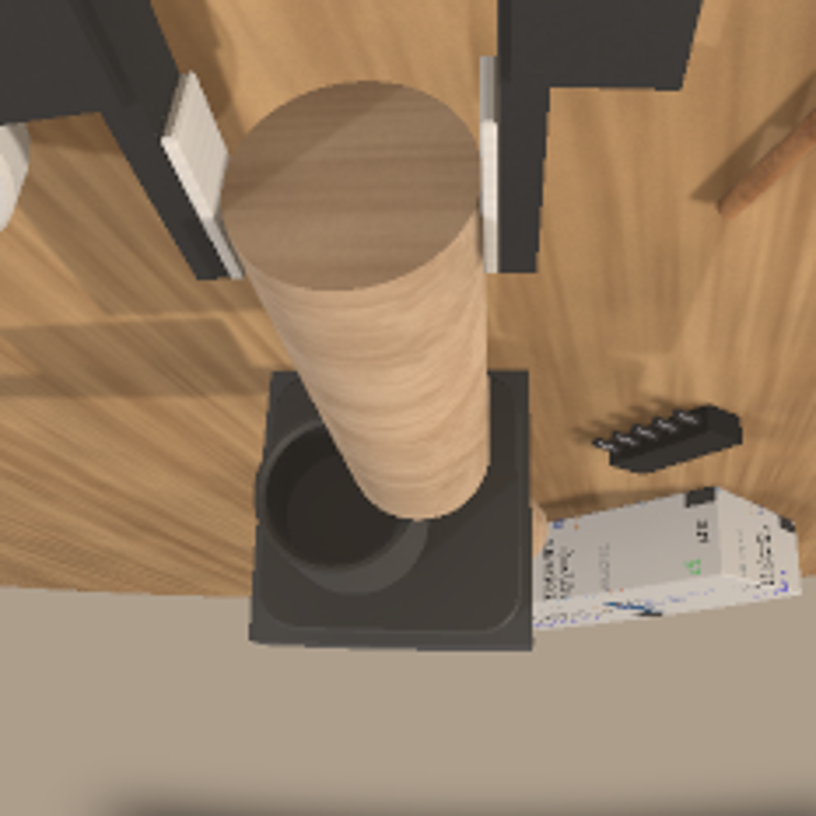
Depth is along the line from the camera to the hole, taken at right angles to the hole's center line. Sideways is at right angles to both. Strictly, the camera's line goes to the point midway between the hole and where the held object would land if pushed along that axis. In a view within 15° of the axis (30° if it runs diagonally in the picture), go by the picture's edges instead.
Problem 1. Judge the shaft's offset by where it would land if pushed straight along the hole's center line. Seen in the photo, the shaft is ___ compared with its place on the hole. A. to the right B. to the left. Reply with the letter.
A
